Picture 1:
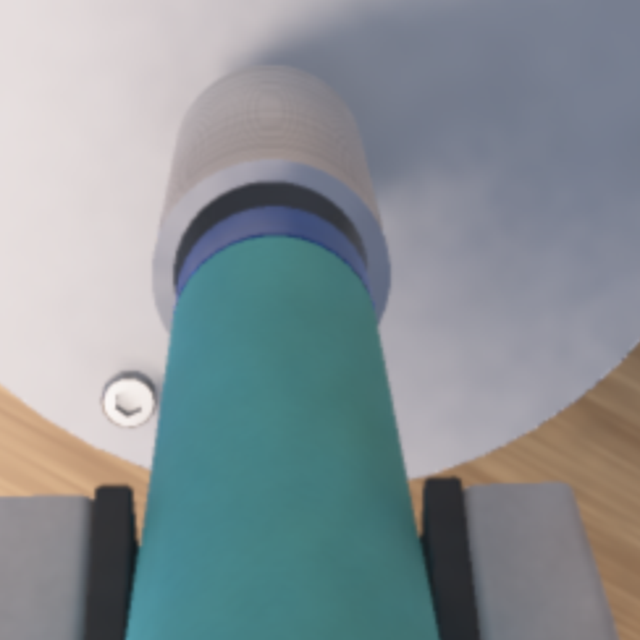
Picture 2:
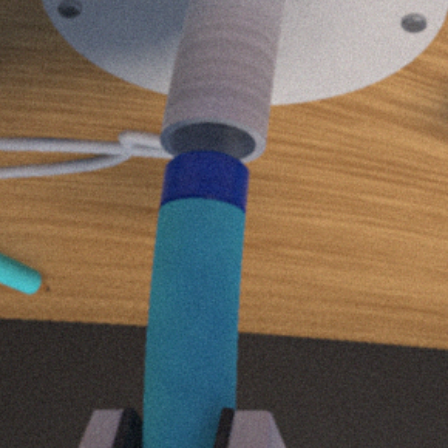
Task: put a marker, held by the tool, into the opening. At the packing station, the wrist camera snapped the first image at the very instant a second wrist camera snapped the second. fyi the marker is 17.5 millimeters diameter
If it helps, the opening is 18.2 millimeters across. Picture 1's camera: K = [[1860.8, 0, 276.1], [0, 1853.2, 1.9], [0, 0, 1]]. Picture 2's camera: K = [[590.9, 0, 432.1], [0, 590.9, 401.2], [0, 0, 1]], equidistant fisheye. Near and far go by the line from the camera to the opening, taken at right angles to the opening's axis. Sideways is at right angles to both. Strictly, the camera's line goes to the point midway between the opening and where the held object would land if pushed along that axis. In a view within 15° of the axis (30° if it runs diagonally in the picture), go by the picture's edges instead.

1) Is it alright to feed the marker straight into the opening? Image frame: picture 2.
Yes. It's lined up and straight, so push it straight in.
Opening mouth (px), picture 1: (271, 276)
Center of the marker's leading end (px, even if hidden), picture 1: (273, 297)
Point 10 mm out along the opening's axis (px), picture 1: (271, 309)
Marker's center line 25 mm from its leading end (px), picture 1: (276, 398)
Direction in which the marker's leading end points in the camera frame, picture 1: [-0.01, -0.15, 0.99]
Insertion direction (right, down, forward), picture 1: [-0.01, -0.15, 0.99]
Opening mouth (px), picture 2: (212, 143)
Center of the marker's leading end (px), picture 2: (207, 167)
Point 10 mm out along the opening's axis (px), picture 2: (206, 187)
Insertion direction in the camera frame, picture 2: [0.00, -1.00, 0.05]
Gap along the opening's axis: 6 mm
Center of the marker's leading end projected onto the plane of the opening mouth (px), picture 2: (211, 143)
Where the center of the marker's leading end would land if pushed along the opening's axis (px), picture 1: (273, 279)

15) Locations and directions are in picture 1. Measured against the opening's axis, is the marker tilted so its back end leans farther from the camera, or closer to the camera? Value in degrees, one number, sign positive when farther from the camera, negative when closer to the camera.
0

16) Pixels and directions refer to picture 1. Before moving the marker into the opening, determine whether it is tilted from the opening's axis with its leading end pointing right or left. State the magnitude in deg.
0 degrees
